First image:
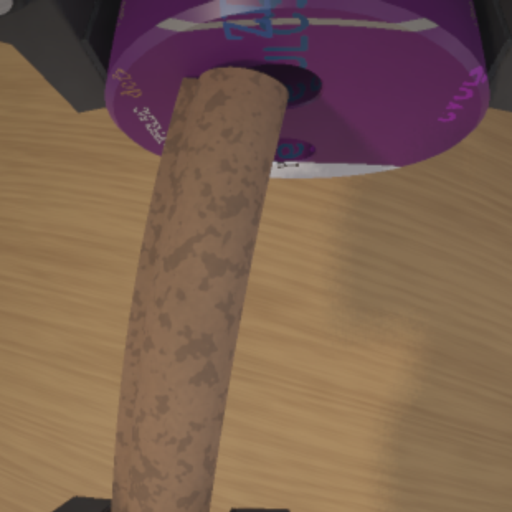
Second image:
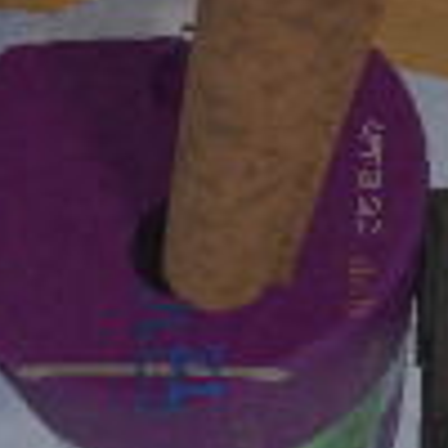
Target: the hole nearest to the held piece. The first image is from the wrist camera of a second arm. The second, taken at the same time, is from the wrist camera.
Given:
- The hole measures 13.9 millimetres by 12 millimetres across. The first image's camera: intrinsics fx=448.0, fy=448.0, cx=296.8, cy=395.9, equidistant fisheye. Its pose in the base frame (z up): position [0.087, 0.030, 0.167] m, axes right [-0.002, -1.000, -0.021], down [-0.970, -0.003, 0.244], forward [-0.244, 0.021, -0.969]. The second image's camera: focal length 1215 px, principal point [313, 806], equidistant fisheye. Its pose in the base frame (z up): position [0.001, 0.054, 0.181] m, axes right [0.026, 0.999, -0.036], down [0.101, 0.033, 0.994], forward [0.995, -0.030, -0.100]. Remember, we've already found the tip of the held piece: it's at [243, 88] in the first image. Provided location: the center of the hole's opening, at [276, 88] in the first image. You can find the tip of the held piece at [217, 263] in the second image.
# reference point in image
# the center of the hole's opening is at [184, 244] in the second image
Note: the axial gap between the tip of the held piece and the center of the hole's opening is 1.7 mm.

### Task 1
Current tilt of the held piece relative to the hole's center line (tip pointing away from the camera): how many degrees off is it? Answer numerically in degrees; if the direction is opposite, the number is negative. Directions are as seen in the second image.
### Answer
0

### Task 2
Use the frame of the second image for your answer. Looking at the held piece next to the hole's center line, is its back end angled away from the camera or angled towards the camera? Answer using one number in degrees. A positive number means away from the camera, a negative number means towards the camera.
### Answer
0

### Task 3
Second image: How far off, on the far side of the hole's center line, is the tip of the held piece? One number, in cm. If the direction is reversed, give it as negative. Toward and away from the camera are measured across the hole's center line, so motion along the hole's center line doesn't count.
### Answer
-0.4

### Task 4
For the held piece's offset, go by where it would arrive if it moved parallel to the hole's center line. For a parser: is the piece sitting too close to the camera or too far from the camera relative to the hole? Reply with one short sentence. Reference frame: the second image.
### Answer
It is too close to the camera.

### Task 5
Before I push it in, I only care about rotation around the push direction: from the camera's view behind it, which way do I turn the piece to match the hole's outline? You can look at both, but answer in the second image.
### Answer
Counterclockwise

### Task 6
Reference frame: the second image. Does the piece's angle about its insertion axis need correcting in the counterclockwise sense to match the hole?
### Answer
Yes.

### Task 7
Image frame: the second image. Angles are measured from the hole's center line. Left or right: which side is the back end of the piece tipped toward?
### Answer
Right

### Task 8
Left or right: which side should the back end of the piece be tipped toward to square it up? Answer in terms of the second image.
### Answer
Left

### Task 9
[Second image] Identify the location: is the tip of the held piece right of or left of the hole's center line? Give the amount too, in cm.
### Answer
Right, 0.3 cm

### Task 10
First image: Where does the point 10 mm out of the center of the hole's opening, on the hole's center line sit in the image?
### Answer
[275, 153]

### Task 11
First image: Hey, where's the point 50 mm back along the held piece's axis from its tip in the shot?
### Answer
[171, 471]

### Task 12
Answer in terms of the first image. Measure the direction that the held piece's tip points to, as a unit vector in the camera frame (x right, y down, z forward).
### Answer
[0.19, -0.96, -0.20]

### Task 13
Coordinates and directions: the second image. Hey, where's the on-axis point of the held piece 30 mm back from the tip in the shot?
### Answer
[252, 100]

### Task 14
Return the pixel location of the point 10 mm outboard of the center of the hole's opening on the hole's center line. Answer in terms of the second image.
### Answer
[171, 202]

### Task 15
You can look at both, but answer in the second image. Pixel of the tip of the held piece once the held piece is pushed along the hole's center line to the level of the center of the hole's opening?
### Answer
[219, 270]

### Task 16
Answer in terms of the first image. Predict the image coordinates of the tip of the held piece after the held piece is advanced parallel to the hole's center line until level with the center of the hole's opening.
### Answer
[243, 78]

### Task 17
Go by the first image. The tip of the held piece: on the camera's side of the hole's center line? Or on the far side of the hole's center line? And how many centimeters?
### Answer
Camera's side, 0.3 cm
